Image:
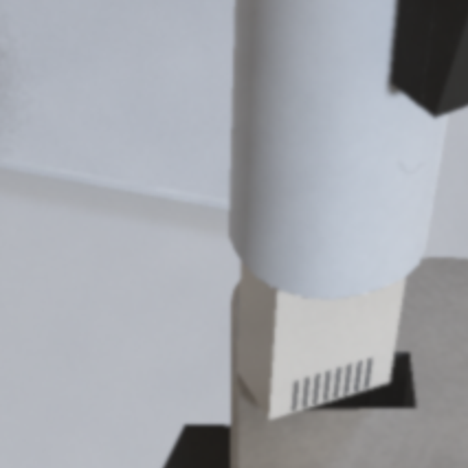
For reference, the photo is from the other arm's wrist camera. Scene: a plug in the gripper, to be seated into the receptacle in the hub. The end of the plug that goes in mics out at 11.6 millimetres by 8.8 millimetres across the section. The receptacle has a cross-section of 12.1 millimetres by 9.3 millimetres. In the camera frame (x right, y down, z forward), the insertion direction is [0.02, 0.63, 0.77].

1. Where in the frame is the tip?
[312, 378]

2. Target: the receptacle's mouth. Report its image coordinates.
[344, 380]

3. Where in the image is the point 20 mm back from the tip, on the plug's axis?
[331, 187]

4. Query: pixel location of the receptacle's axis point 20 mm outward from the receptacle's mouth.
[356, 190]

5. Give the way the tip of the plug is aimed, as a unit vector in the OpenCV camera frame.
[-0.03, 0.63, 0.77]

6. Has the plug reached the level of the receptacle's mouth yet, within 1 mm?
Yes

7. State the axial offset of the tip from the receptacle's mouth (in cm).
0.0

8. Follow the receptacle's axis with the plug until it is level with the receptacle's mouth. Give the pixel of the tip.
[312, 381]

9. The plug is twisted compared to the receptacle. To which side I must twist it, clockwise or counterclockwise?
Clockwise

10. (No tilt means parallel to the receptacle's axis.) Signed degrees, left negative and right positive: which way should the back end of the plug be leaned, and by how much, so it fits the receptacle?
-2°

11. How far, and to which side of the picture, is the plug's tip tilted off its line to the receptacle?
2° to the left

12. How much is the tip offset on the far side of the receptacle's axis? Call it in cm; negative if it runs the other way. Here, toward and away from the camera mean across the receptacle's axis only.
0.0
